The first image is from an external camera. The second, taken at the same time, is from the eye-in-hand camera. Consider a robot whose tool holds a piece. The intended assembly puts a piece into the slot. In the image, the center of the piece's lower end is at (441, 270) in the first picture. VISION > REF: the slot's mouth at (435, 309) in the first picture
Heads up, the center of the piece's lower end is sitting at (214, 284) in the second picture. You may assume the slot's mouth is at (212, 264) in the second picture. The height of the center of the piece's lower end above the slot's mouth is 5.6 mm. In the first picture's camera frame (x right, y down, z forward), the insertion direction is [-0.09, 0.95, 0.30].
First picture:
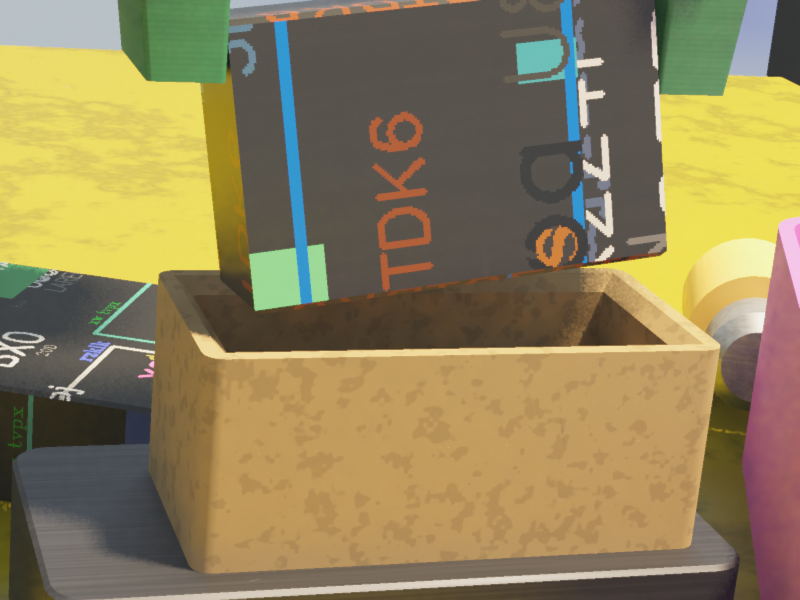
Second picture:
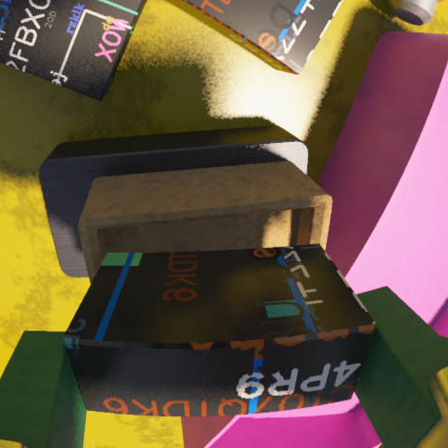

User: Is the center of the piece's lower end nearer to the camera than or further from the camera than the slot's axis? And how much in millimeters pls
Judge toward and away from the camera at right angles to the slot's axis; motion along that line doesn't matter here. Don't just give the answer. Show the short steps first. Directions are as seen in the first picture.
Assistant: The first picture: leading end at (441, 270), slot at (435, 309)
The second picture: leading end at (214, 284), slot at (212, 264)
Let g be the gap along the axis, d the offset away from the first picture's camera, and s the offset to the right in the first picture
s ≈ 0.4 mm
In the first picture it looks 4.7 mm out along the axis: 0.95 g + 0.31 d = 4.7
In the second picture it looks 5.0 mm out along the axis: 0.61 g - 0.67 d + 0.43 s = 5.0
Solving: g = 5.6 mm, d = -2.1 mm
Answer: 2.1 mm nearer

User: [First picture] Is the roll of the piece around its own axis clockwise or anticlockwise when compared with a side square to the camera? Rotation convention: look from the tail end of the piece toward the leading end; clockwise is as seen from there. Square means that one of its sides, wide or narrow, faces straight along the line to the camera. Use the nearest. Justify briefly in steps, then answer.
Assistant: Across its leading end, its midline runs from (243, 299) to (629, 243)
Square to the camera, that would run from (239, 286) to (645, 254)
So it's rolled about 17° anticlockwise
Answer: anticlockwise

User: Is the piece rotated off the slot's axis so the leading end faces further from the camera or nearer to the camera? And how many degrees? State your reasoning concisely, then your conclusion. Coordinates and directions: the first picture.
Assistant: If it were straight, the piece would be seen about 73° from end-on
It's seen about 78° from end-on
Its tail end leans 78 - 73 = 5° further from the camera, so its leading end points nearer to the camera
Answer: 5 deg nearer
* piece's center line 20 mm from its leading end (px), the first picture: (429, 105)
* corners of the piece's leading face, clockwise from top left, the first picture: (227, 285), (601, 232), (660, 256), (259, 314)
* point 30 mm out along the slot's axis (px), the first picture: (458, 67)
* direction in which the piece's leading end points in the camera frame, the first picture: [0.08, 0.97, 0.22]
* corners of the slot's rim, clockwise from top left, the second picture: (95, 232), (318, 209), (306, 283), (110, 307)
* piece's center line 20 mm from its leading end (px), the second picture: (218, 337)
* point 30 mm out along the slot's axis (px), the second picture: (239, 354)
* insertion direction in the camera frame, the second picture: [-0.07, -0.33, 0.94]
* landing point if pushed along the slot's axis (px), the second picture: (211, 270)
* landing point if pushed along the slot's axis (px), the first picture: (437, 314)

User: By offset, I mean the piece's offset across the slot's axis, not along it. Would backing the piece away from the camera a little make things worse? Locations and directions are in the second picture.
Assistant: Yes

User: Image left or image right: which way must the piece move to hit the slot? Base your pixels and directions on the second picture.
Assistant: Image right
